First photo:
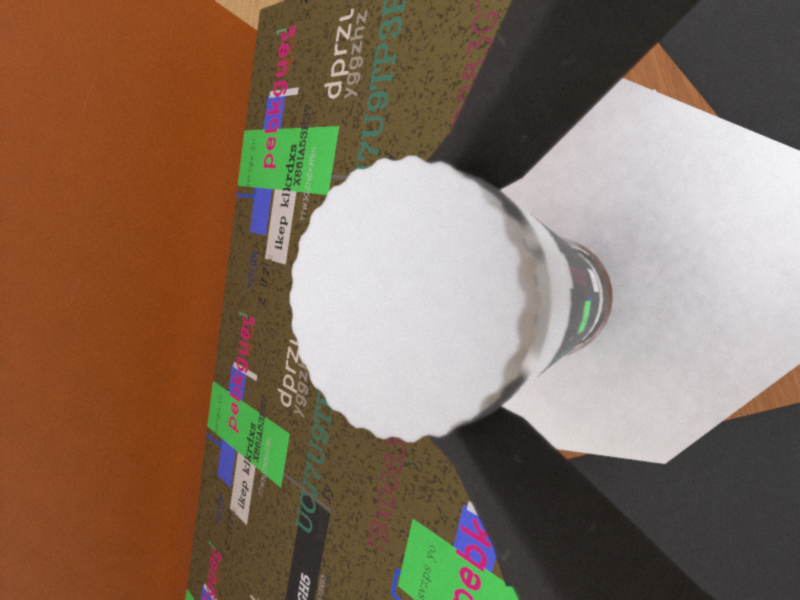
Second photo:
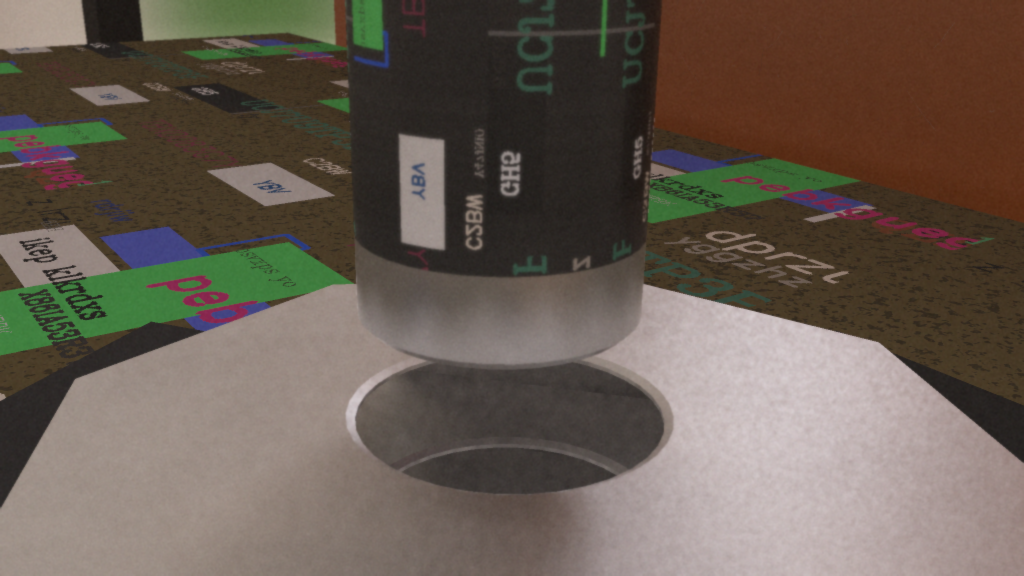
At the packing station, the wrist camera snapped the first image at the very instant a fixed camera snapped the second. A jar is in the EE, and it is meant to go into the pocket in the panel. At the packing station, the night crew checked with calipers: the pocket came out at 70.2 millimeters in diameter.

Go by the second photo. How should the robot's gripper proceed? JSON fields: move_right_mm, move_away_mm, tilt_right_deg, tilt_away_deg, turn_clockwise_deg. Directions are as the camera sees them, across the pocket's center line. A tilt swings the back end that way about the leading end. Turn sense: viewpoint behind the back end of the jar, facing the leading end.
{"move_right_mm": 2.6, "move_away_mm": 2.3, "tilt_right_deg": 0, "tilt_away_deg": 0, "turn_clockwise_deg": 0}
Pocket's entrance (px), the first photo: (541, 297)
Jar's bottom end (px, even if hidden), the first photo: (538, 297)
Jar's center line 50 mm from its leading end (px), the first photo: (511, 298)
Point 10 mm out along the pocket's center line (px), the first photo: (537, 297)
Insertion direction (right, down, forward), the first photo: [0.56, -0.01, 0.83]
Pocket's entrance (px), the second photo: (510, 408)
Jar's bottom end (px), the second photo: (499, 314)
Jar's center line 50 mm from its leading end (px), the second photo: (502, 82)
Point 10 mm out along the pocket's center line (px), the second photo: (510, 368)
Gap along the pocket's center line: 23.9 mm
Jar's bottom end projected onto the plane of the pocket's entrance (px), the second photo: (498, 413)
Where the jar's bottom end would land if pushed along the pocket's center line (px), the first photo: (547, 297)
